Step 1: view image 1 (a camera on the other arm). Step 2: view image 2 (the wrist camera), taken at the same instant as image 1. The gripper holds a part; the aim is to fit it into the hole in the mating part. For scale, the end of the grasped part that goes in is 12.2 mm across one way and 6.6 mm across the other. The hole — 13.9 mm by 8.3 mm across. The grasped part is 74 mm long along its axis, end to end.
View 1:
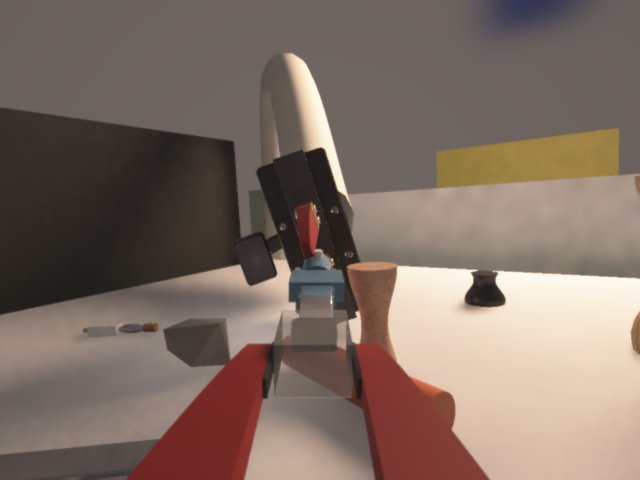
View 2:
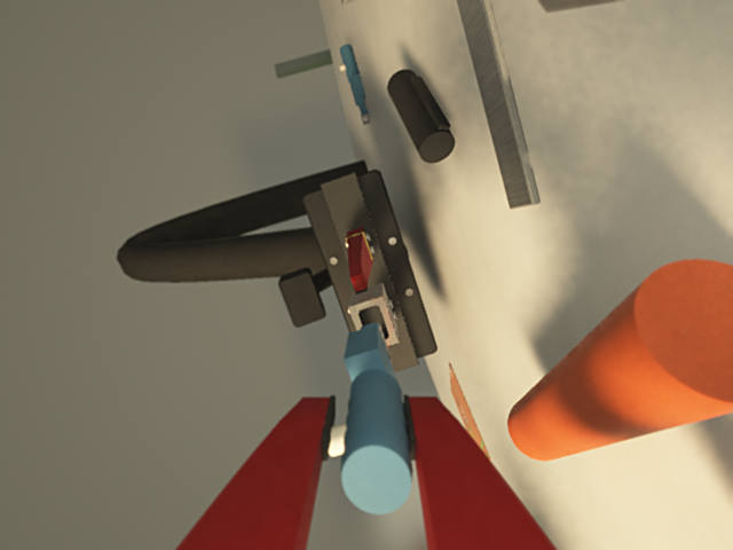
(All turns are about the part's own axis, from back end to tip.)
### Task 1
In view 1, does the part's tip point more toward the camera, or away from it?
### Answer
toward

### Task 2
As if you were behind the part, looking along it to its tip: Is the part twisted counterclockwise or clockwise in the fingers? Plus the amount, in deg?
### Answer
18° counterclockwise
